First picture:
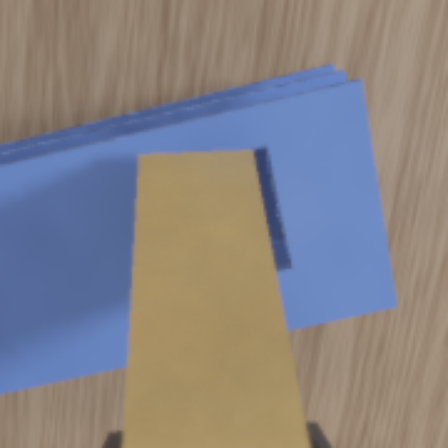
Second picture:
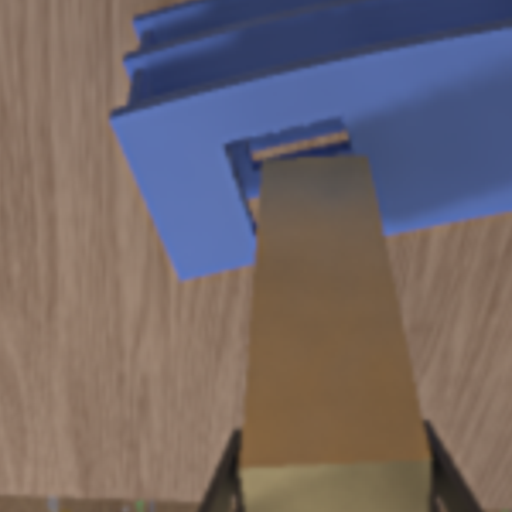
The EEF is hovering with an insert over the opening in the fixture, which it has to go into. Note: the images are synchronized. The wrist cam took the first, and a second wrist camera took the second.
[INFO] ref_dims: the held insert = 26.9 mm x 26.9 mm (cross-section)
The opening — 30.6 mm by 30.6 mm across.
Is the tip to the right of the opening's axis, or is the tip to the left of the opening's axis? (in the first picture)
left

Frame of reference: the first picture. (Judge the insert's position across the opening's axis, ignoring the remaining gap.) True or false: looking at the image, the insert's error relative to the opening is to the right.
False

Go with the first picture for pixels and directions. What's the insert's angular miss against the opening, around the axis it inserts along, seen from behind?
11 degrees clockwise

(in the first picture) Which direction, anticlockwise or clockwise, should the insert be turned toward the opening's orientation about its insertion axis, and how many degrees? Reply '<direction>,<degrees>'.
anticlockwise,11

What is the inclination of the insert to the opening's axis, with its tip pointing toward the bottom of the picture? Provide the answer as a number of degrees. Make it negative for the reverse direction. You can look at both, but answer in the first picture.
-13

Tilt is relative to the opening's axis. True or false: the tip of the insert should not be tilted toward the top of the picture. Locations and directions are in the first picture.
True

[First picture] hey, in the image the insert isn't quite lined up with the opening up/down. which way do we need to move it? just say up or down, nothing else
down

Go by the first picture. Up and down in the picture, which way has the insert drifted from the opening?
Up

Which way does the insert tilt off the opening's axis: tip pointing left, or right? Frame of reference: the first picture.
left
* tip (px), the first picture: (198, 205)
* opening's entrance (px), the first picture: (218, 224)
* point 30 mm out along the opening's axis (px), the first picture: (218, 252)
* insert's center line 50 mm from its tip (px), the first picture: (204, 308)
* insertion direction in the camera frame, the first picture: [-0.01, -0.42, 0.91]
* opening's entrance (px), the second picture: (296, 178)
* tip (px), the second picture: (316, 204)
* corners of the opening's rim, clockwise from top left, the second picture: (224, 144), (342, 117), (364, 210), (255, 234)
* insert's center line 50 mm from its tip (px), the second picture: (322, 295)
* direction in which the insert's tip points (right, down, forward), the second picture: [-0.05, -0.62, 0.78]
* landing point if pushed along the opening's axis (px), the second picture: (315, 194)
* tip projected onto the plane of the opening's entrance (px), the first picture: (198, 201)
